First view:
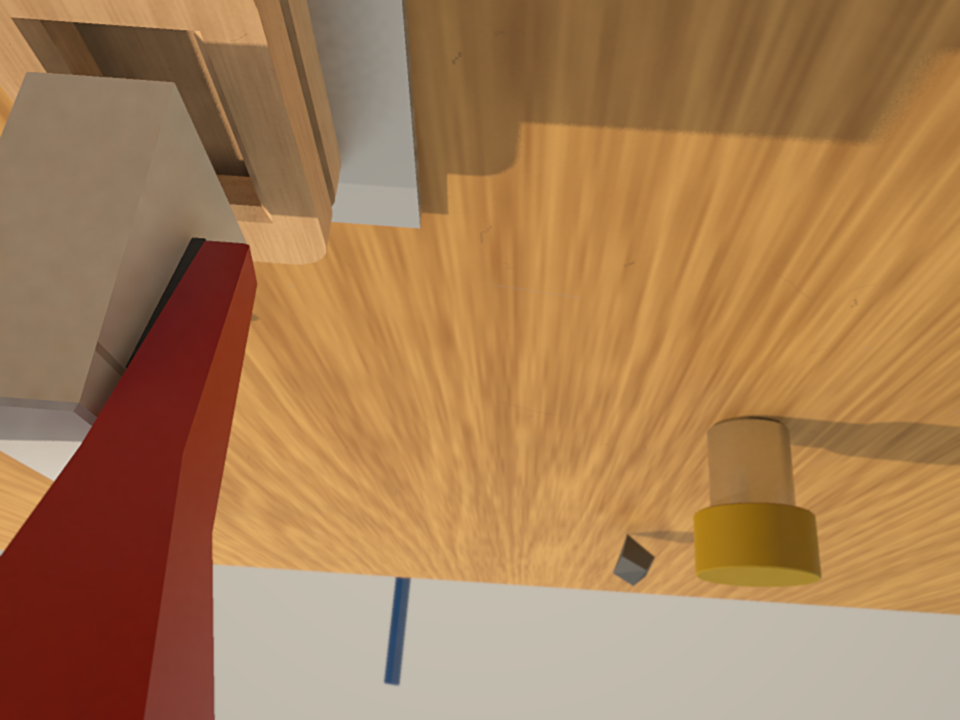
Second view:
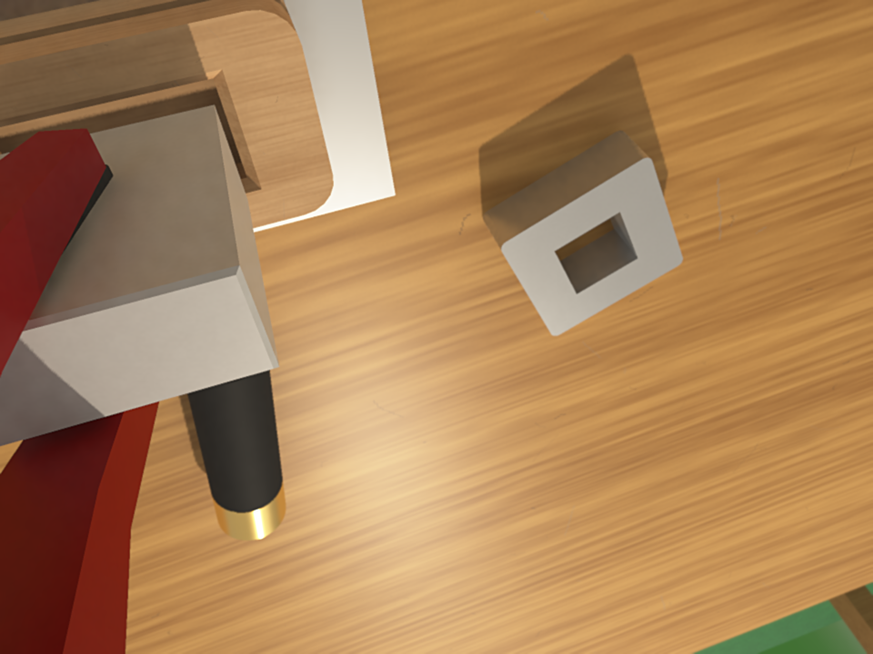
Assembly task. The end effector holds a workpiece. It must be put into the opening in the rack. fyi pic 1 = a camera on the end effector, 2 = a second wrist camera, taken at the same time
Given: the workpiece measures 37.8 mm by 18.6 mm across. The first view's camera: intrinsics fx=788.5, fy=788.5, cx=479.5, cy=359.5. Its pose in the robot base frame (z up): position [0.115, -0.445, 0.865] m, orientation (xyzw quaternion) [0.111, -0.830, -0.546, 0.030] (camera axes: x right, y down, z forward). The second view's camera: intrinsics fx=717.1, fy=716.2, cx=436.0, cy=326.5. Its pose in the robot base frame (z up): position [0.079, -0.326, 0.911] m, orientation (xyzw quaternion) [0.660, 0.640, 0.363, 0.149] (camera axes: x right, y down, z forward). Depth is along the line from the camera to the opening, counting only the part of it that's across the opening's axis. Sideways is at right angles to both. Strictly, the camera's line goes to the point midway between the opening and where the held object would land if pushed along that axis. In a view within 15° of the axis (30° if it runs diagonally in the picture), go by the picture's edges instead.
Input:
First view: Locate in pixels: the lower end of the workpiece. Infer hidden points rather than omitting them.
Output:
[155, 167]
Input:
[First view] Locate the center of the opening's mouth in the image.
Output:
[164, 137]
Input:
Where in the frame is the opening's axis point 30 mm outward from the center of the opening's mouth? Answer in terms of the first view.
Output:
[112, 315]
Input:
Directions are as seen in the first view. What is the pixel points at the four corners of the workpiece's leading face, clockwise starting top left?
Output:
[37, 72], [172, 82], [243, 239], [142, 231]
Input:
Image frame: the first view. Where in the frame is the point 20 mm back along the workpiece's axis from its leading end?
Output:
[120, 285]
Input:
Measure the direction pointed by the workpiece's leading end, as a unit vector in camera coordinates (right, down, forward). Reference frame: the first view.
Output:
[0.07, -0.91, 0.41]
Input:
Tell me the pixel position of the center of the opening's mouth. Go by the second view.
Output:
[120, 163]
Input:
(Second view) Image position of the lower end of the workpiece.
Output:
[120, 179]
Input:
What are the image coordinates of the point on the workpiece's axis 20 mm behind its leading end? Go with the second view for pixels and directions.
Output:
[117, 249]
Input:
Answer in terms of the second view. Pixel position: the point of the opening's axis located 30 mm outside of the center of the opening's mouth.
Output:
[117, 267]
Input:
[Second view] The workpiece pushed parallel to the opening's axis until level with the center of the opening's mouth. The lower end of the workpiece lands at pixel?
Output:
[120, 163]
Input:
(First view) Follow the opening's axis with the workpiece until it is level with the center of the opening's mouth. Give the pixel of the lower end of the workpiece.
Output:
[163, 137]
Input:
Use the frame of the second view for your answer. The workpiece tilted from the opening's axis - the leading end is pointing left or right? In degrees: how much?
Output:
0.2° right
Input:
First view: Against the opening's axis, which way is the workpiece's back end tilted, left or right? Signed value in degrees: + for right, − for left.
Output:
-0.1
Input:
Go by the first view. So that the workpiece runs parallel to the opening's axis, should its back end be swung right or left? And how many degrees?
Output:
0.1° right
